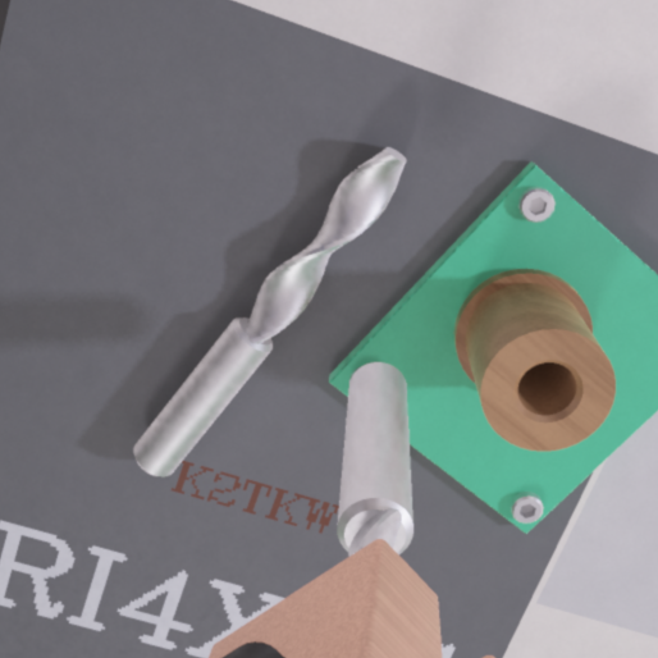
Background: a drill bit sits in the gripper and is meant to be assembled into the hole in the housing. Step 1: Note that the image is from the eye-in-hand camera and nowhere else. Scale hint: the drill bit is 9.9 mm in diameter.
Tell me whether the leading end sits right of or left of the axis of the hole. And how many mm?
28.6 mm left

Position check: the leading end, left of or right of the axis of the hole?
left

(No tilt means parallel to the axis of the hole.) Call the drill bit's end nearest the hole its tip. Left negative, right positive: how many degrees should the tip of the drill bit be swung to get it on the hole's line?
-1.9°

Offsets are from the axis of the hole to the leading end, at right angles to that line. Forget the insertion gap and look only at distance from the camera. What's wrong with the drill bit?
Too close to the camera.
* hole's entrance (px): [548, 391]
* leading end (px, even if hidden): [378, 385]
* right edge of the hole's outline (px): [577, 384]
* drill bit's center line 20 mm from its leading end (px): [376, 453]
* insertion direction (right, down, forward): [-0.03, -0.27, 0.96]
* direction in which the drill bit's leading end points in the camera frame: [0.00, -0.30, 0.95]
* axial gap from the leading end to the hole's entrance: 1.5 mm
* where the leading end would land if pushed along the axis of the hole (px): [377, 381]
